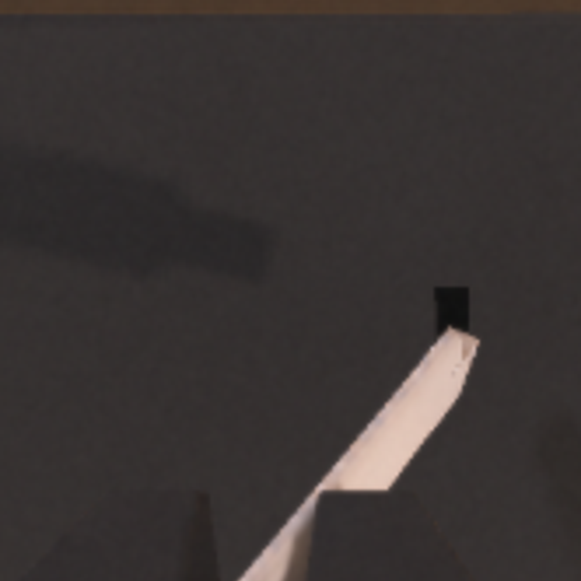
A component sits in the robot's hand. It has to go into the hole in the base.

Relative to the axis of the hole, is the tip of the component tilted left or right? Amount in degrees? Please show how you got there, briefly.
Tip at x=454, y=360
30 mm back along its center line: x=331, y=517
If it were straight, that would be at x=428, y=525
The difference has a component of 97.0 px left
At about 20.03 px/mm, that's 97.0 / 20.03 = 4.8 mm
Its back end leans asin(4.8 / 30) = 9° that way, so its tip points right
Answer: Right, 9 deg
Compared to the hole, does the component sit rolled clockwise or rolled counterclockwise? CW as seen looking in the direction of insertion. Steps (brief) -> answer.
Across its tip, its midline runs from x=439, y=354 to x=469, y=366
Matched to the hole, that would run from x=438, y=359 to x=470, y=361
So it's rolled about 20° clockwise
Answer: Clockwise
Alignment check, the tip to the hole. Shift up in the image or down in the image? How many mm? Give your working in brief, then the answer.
Tip at x=454, y=360, hole at x=452, y=317
Gap along the axis ≈ 13.3 mm
Pushed straight in, it lands at x=463, y=306
Its miss has a component of 11.1 px up in the image
Scale that way ≈ 14.42 px/mm
Offset = 11.1 / 14.42 = 0.8 mm
Answer: Down, 0.8 mm
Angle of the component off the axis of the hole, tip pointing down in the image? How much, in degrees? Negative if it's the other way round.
0
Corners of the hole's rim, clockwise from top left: x=434, y=287, x=468, y=287, x=469, y=346, x=435, y=346
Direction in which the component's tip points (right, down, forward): [0.16, -0.31, 0.94]
